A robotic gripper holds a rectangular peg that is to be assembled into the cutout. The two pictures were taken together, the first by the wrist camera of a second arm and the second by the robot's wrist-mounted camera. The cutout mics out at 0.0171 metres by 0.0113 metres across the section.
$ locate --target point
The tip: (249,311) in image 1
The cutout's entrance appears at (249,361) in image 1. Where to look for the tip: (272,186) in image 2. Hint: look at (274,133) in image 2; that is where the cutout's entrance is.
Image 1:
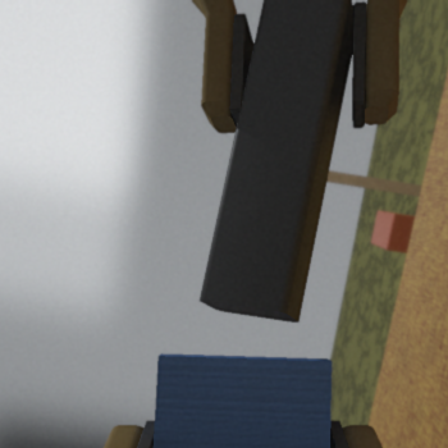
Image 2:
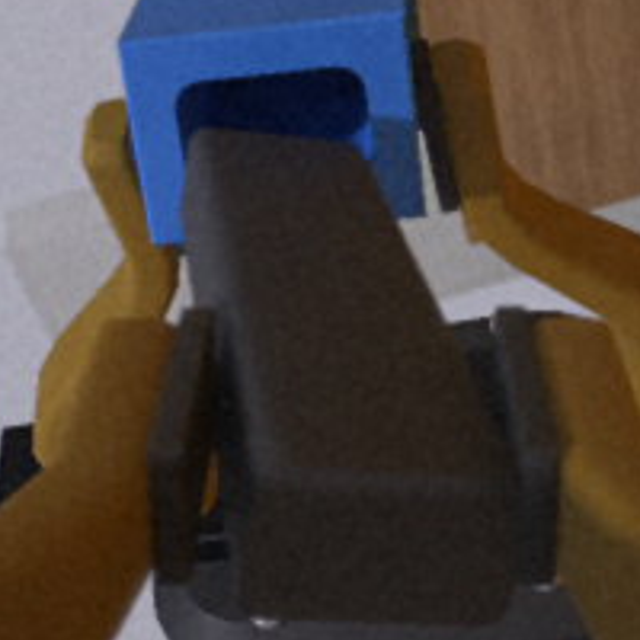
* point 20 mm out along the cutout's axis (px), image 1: (253,240)
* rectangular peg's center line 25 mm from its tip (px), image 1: (279,163)
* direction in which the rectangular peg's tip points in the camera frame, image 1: [-0.20, 0.98, -0.08]
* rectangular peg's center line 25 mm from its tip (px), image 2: (314,320)
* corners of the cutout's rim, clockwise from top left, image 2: (170,83), (363,63), (376,181), (189,201)
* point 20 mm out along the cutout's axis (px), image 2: (262,226)
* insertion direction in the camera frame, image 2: [0.00, -0.35, 0.94]
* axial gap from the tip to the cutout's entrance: 0.0078 m
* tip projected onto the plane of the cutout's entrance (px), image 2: (276,152)
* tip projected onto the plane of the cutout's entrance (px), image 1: (247,360)

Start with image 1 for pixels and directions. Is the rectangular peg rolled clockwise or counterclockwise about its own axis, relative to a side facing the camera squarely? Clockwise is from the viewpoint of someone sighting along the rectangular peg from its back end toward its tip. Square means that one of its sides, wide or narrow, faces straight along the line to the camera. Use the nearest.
clockwise

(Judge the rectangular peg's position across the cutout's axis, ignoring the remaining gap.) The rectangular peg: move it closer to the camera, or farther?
Farther

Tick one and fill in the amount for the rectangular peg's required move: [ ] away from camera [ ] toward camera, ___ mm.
Away from camera, 1.8 mm

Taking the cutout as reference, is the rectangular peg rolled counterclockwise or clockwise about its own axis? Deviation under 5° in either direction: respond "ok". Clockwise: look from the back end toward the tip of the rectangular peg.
clockwise

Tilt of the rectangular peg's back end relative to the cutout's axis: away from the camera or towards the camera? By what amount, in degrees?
1° towards

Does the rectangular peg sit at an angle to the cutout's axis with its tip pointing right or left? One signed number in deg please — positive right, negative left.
-9

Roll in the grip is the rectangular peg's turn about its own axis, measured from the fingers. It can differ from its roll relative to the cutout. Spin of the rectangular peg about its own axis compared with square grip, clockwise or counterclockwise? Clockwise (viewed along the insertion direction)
clockwise

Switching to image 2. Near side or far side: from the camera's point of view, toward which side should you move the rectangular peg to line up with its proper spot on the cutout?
Near side

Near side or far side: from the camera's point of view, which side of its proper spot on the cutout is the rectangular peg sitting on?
Far side

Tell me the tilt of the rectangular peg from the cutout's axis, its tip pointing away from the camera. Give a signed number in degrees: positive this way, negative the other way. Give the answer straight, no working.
2
